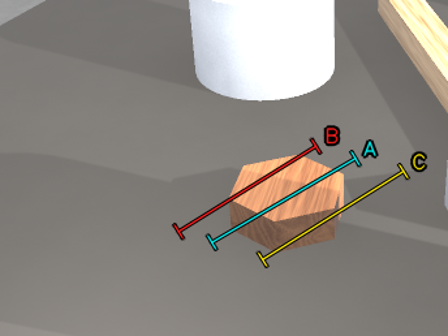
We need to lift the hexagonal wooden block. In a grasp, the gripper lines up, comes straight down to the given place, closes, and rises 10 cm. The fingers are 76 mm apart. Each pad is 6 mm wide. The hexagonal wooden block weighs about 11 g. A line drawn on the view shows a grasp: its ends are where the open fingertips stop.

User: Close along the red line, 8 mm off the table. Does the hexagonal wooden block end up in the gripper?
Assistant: No.
